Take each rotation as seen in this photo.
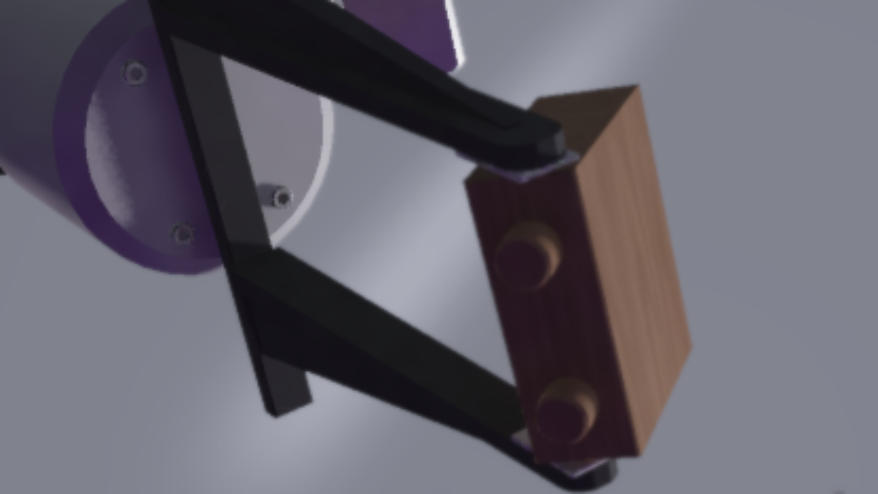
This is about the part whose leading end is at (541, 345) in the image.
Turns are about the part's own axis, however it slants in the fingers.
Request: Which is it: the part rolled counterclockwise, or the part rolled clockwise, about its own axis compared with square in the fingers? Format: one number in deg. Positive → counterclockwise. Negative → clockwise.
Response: +4

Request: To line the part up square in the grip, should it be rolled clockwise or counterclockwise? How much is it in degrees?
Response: 4 degrees clockwise
